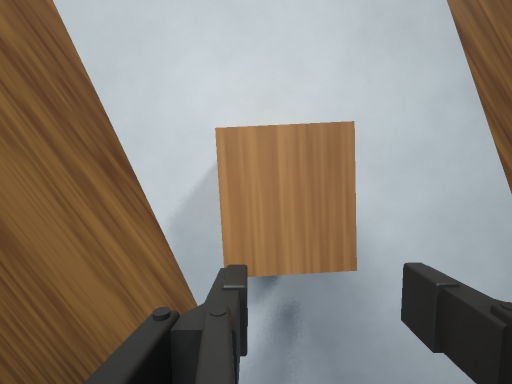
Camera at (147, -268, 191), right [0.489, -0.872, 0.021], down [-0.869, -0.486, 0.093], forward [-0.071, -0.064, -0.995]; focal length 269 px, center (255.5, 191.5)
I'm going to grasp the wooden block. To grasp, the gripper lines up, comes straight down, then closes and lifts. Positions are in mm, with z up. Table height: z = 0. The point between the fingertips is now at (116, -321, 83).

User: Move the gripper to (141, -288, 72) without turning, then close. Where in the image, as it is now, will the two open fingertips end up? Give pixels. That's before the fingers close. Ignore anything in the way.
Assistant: (210, 200) and (355, 199)

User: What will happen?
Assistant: It's held firmly, and lifts cleanly.
